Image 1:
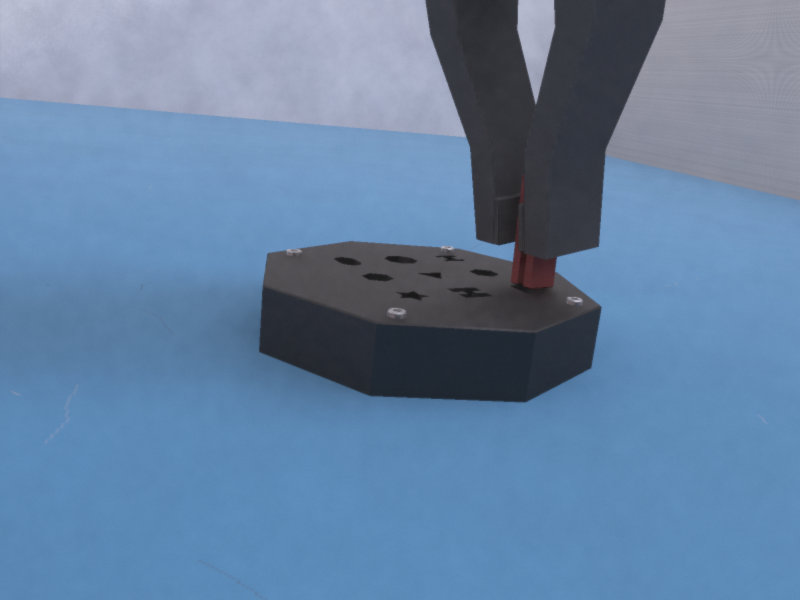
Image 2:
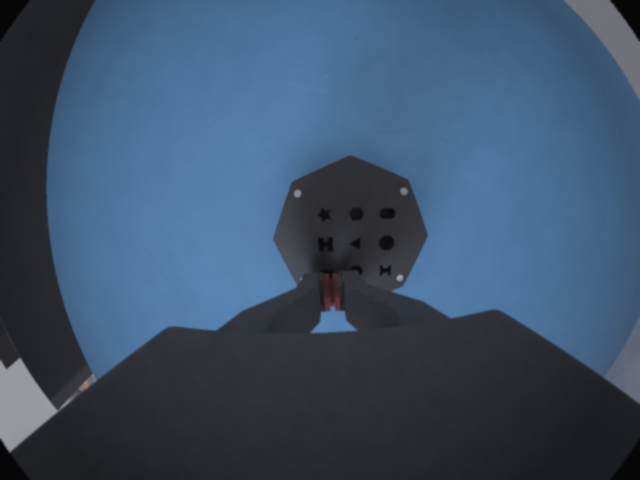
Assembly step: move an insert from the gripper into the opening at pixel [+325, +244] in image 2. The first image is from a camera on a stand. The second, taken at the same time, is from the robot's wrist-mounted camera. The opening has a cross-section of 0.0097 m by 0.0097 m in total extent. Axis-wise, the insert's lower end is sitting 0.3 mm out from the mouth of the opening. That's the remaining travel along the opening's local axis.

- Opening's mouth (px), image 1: (470, 292)
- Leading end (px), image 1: (531, 285)
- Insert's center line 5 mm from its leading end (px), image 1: (533, 269)
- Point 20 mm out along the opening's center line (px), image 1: (478, 223)
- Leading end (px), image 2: (331, 279)
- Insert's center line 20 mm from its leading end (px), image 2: (331, 293)
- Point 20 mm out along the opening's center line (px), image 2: (324, 254)
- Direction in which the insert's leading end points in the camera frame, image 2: [0.02, -0.27, 0.96]
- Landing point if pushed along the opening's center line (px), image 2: (331, 279)
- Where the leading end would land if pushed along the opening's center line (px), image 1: (531, 286)

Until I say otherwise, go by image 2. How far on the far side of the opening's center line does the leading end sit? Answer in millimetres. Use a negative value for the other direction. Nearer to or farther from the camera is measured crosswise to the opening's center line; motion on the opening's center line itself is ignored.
24.6

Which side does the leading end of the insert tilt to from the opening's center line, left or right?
Left

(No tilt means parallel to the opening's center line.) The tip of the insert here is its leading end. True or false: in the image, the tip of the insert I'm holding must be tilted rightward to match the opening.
True

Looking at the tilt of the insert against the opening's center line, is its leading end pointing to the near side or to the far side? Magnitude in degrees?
0 deg

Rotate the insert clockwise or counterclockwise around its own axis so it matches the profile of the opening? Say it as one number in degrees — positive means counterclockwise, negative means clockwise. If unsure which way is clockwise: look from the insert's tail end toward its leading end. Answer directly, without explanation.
-1

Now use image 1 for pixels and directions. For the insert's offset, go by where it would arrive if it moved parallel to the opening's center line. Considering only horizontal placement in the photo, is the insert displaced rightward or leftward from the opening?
It's displaced rightward.
